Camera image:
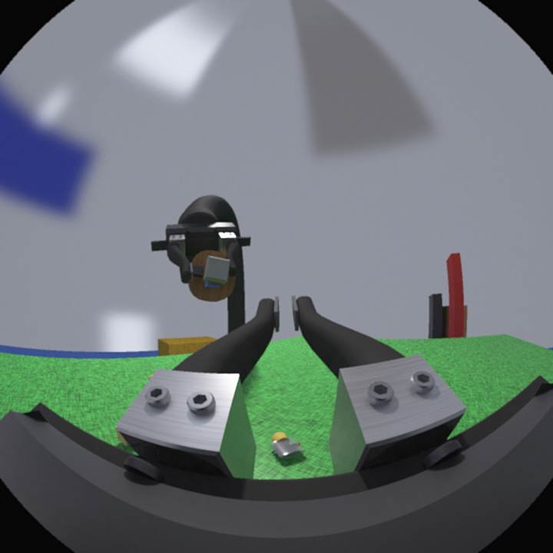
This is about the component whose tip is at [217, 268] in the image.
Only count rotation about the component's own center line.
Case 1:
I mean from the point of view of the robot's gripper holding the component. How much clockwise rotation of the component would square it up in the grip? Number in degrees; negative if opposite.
15
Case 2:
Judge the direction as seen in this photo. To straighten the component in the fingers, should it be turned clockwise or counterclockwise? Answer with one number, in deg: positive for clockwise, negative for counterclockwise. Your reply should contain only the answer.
-15
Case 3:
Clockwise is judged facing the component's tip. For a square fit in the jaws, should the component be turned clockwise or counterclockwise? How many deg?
counterclockwise, 15°
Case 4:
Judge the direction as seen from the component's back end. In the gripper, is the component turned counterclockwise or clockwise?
counterclockwise
